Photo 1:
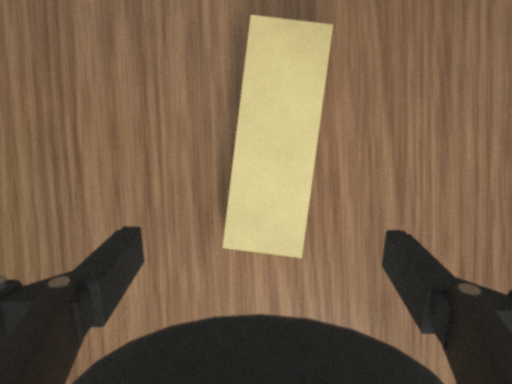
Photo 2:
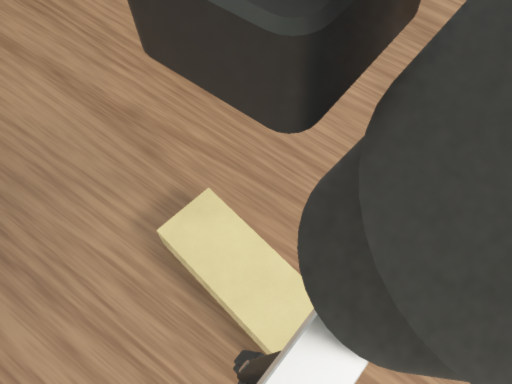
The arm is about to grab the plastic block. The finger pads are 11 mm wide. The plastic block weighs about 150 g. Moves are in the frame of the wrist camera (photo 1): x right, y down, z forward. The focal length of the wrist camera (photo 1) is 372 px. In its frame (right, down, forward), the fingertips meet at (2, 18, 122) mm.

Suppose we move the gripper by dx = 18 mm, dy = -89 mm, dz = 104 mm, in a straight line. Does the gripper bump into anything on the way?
No

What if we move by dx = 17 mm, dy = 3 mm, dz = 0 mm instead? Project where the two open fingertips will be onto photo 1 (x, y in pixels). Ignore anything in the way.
(193, 252) and (434, 256)

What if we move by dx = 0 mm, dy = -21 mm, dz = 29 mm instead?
(164, 184) and (358, 186)
